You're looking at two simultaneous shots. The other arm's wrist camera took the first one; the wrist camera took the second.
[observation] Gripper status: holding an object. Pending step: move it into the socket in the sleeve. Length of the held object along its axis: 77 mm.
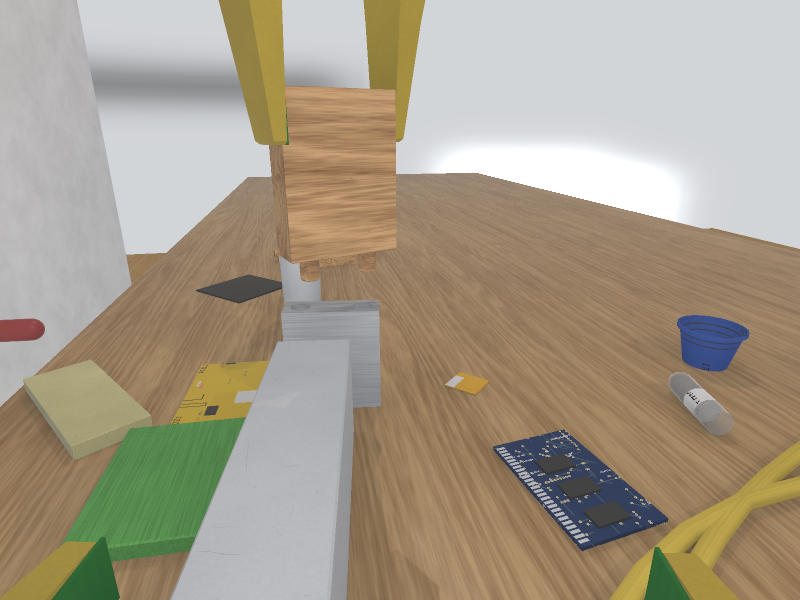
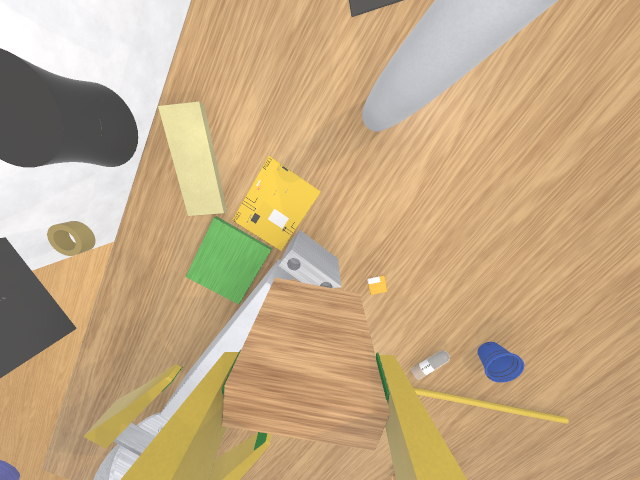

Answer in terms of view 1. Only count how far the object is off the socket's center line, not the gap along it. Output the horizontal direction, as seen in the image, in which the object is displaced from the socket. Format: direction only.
right

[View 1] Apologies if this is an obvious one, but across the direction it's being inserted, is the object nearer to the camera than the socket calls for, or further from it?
further

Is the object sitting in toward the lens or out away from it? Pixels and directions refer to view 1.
out

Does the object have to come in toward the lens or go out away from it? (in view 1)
in
